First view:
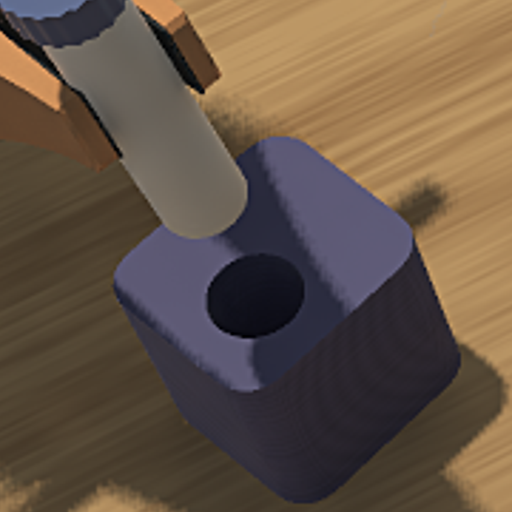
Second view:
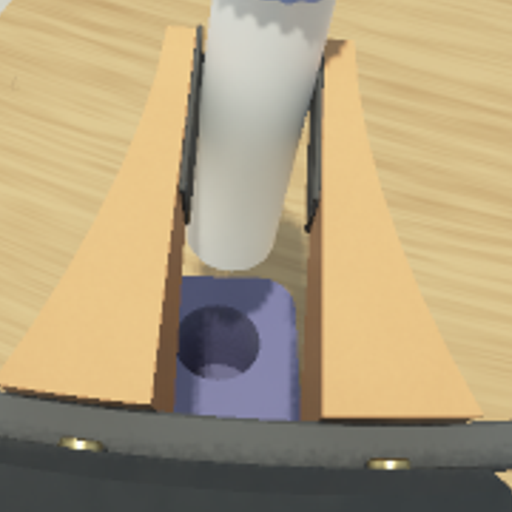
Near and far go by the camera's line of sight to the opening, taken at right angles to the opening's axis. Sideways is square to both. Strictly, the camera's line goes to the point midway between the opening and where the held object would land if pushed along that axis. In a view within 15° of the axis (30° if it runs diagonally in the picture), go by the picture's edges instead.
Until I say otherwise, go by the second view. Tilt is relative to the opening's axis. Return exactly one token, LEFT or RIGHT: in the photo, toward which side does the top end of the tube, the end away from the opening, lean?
RIGHT
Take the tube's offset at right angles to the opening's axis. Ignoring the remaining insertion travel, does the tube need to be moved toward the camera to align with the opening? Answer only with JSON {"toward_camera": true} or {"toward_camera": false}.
{"toward_camera": true}
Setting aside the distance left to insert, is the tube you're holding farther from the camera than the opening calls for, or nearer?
Farther
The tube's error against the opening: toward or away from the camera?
Away
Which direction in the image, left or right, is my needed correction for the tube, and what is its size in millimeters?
Left, 2.1 mm
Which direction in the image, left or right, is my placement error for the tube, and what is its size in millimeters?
Right, 2.1 mm
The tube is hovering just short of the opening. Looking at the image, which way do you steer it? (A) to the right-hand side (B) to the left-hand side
B
